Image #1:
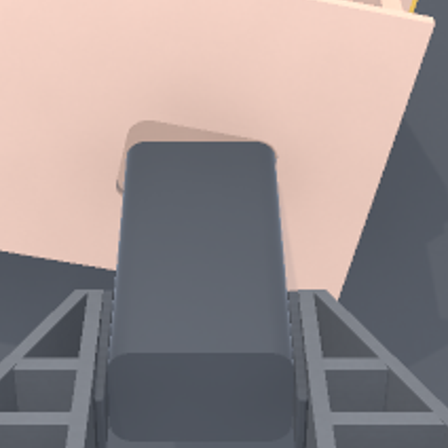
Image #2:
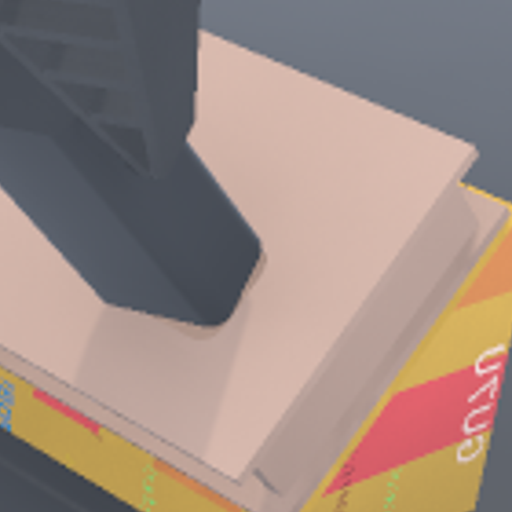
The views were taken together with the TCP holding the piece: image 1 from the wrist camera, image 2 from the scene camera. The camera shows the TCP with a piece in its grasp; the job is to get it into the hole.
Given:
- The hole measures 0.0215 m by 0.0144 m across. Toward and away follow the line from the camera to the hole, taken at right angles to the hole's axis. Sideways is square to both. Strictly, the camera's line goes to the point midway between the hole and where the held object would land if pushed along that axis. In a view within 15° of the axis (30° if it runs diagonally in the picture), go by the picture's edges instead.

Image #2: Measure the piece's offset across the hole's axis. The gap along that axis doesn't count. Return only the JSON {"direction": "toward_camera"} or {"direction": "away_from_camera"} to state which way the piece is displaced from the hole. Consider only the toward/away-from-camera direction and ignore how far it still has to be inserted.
{"direction": "toward_camera"}
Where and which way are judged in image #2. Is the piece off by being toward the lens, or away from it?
Toward the lens, 1 mm.
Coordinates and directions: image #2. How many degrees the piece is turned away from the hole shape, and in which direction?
12° counterclockwise
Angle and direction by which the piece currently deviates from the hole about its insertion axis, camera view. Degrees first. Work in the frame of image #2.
12° counterclockwise
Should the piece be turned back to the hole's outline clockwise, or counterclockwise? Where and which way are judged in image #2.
clockwise
